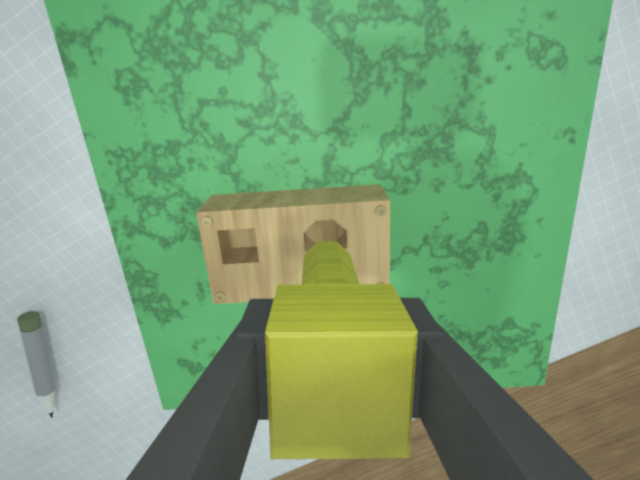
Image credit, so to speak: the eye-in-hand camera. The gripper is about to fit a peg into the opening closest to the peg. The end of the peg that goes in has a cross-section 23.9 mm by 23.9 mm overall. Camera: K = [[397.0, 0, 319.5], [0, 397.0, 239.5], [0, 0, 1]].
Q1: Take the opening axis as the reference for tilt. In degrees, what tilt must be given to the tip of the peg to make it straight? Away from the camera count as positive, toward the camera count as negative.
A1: -8°

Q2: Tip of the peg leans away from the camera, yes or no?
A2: Yes
